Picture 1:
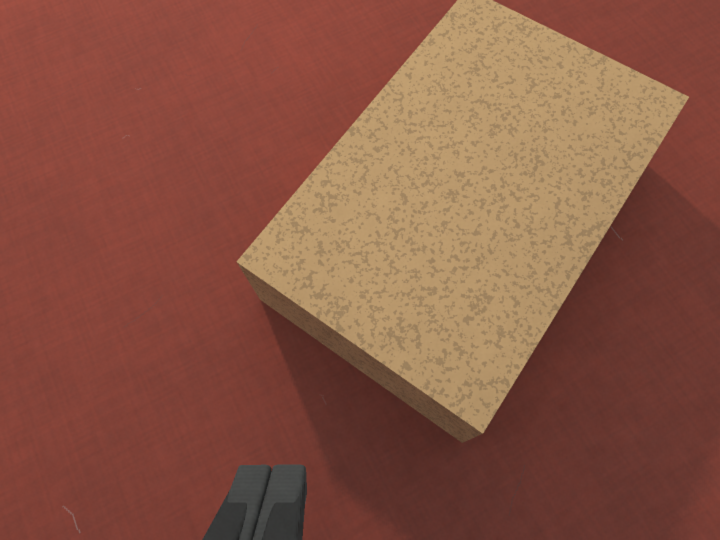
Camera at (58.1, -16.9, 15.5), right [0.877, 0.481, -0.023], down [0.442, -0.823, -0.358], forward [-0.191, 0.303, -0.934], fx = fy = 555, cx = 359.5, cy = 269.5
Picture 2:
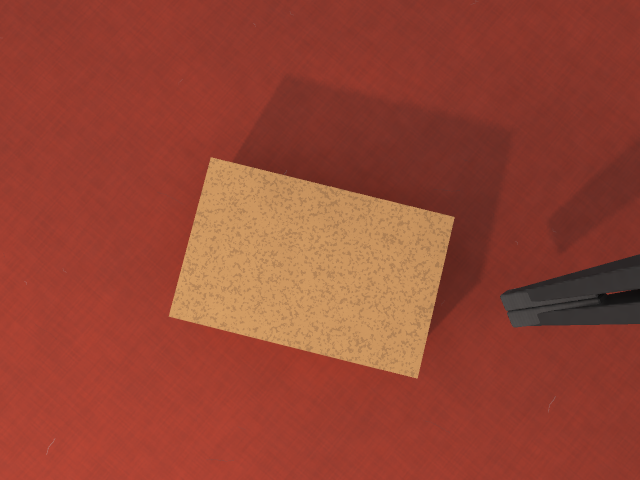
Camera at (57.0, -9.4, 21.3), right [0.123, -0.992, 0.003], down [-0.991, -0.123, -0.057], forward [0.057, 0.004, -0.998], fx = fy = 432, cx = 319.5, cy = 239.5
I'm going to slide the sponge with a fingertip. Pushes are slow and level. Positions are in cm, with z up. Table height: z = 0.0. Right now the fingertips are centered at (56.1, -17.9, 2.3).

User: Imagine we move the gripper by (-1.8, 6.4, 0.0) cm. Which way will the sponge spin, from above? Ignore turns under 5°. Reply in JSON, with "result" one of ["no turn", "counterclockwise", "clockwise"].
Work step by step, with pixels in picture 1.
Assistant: The push goes from (273, 479) to (344, 219).
In picture 1, it goes mostly up.
The center of mass is at (465, 202). Projected to the push's height, it's at (469, 187).
The push's line passes left of the center of mass.
Pushing up, left of the center of mass, turns it clockwise.
Answer: {"result": "clockwise"}

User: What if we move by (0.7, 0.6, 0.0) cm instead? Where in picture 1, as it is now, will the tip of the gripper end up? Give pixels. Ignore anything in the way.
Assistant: (314, 472)
